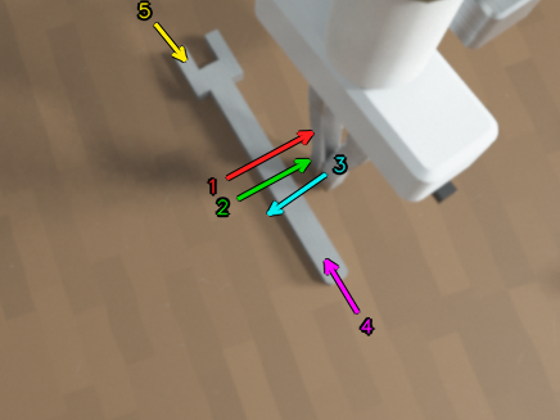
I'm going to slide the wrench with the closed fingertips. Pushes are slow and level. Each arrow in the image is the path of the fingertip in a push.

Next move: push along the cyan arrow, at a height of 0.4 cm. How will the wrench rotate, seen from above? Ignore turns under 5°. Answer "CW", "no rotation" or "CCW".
CW

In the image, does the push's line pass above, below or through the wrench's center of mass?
Below it

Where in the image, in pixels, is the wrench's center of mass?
(257, 147)

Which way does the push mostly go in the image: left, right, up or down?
left

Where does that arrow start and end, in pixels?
From (324, 175) to (269, 213)
